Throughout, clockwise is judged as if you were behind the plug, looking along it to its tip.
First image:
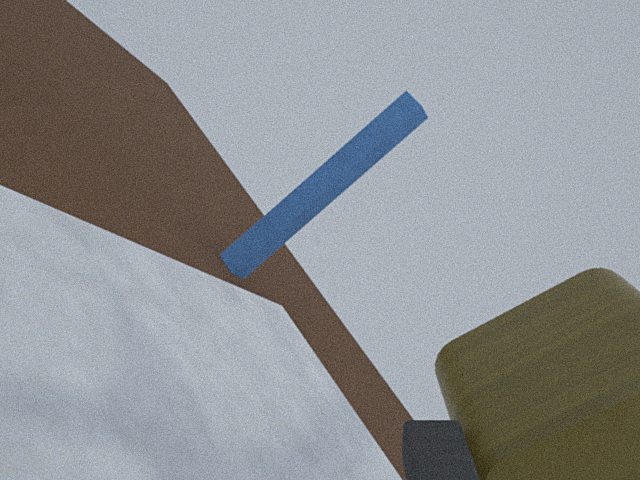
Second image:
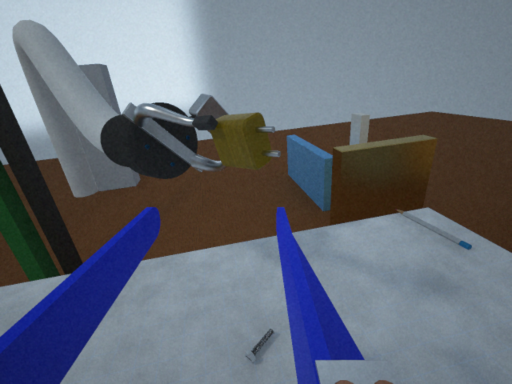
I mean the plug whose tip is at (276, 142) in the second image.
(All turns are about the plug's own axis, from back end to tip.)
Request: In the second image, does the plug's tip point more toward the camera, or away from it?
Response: toward

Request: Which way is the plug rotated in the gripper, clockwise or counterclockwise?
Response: counterclockwise
